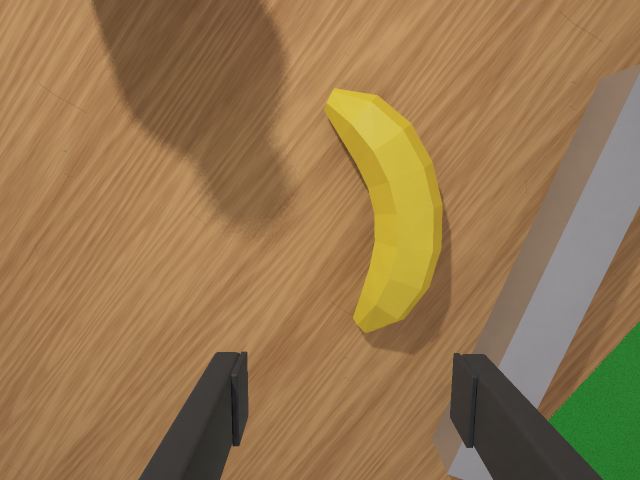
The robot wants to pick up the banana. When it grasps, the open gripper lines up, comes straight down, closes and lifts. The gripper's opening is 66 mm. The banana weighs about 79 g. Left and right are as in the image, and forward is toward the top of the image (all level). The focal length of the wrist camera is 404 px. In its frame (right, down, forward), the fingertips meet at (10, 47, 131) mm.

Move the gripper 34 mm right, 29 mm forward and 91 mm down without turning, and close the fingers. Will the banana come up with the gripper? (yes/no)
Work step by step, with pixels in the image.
Open fingertips: (340, 248) and (463, 249)
Their height above the table: 8 mm
Way in: clear.
The fingers overlap it by 23 mm from their tips.
Width at the pads: 37 mm
Once gripped, the pads press on it about 5° from head-on.
Weight: about 79 g
Center of mass: (393, 211), 20 mm horizontally from the middle of where it's gripped
The pads can hold that.
Answer: yes
